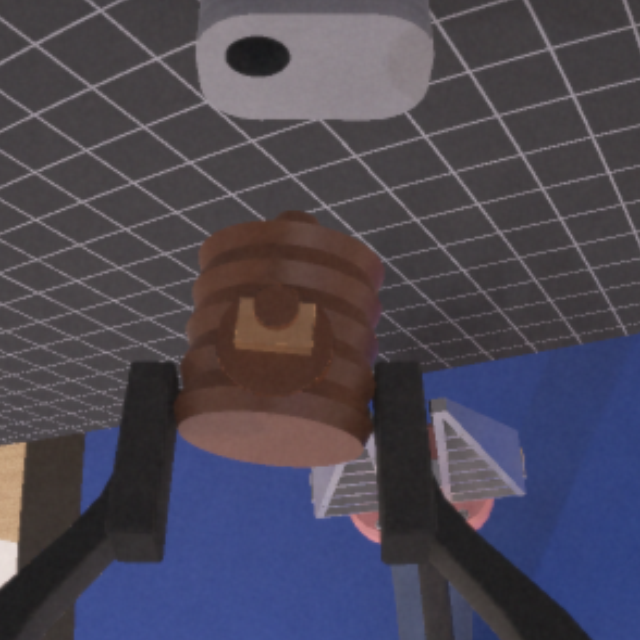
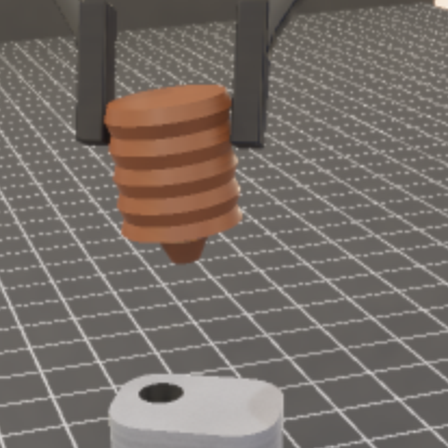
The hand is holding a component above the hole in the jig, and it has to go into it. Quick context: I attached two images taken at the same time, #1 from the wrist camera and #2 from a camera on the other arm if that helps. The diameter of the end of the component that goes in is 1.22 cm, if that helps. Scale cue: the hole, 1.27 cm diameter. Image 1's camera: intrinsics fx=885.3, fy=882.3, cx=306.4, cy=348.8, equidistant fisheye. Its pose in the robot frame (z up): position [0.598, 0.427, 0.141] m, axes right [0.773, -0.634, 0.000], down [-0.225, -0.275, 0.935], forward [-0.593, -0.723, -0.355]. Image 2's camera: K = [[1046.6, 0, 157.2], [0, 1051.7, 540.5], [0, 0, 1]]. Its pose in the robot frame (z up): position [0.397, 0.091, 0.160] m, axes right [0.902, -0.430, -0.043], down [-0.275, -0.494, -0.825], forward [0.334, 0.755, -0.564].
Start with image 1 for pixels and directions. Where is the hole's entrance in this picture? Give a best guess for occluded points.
[257, 57]

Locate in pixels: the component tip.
[296, 221]

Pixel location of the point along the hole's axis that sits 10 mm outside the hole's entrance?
[256, 97]

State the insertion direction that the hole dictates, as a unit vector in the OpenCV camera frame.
[0.00, -0.93, 0.36]

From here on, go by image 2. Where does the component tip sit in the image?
[185, 259]

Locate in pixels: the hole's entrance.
[161, 393]

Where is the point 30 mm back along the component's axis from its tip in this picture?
[171, 136]

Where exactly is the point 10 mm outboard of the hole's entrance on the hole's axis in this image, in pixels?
[159, 359]

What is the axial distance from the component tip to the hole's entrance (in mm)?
37.7 mm

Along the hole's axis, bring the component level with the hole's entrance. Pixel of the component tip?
[189, 392]

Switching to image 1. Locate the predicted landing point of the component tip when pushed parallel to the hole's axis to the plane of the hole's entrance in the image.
[297, 52]

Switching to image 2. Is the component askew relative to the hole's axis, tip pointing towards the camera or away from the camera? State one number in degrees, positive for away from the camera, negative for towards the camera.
-3

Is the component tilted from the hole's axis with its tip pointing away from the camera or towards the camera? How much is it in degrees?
towards, 3°

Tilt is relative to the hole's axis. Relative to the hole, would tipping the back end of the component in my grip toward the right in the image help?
Yes

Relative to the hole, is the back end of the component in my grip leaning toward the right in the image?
No

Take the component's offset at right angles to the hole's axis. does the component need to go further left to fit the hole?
yes

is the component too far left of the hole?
no

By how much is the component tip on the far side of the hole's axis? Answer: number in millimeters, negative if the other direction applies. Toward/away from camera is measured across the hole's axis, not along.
-0.5
